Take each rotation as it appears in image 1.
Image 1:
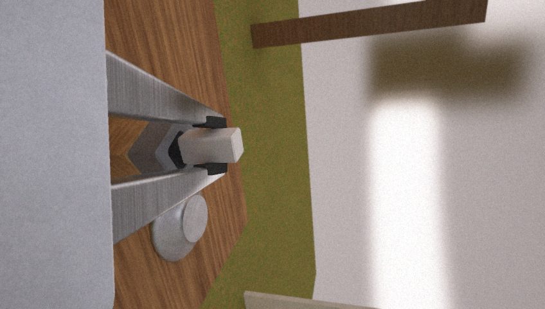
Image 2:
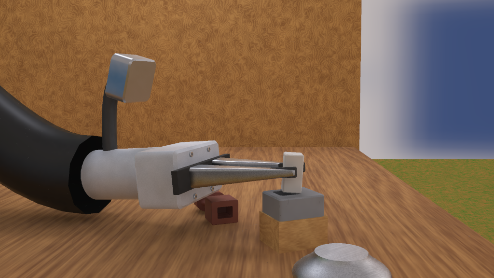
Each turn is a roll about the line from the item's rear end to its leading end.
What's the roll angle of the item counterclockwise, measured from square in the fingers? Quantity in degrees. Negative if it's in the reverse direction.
23
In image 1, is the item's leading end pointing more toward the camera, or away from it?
away
